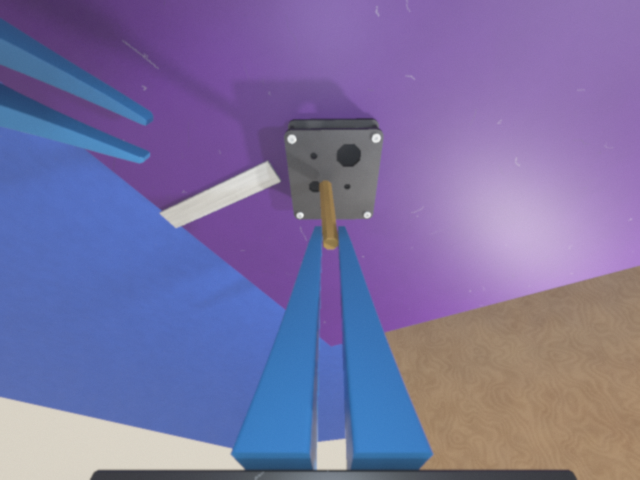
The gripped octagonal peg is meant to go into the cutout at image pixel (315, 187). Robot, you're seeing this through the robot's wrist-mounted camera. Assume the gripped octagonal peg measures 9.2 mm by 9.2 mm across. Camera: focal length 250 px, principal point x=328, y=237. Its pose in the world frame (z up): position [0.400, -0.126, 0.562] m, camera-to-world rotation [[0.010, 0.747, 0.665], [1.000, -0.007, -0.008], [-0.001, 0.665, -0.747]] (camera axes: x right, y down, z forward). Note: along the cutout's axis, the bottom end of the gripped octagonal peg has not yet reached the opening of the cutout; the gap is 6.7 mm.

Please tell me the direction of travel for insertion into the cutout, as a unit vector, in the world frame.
[0.00, 0.00, -1.00]
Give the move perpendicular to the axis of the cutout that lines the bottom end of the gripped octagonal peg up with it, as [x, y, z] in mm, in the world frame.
[5.2, -8.4, 0.0]
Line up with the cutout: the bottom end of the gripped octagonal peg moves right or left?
left
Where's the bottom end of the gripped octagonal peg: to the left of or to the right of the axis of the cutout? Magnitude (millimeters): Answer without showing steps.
right, 8 mm
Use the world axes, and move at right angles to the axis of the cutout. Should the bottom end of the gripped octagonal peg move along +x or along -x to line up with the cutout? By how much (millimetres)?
+x, 5 mm
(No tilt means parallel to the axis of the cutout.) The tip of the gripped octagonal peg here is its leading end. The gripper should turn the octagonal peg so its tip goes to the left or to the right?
So the tip goes to the right.
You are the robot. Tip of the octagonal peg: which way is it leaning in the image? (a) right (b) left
b
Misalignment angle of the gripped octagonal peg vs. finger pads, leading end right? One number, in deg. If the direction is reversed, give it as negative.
-3
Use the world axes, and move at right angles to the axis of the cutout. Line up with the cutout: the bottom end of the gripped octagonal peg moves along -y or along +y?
-y
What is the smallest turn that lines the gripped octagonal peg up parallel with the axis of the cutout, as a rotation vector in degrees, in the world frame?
[3, 0, 0]
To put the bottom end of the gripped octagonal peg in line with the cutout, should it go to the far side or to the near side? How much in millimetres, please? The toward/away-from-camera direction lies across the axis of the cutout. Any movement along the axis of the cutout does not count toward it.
far side, 6 mm
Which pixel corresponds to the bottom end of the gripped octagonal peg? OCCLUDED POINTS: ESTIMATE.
x=325, y=185
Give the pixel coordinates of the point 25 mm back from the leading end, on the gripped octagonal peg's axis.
x=327, y=203
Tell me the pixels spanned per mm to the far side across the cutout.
1.1
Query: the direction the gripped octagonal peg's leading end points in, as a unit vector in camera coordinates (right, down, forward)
[-0.06, -0.67, 0.74]
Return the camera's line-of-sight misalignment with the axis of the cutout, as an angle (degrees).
30 deg
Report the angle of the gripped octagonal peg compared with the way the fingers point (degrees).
5 deg
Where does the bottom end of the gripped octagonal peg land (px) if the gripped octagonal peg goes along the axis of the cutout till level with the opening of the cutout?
x=325, y=181
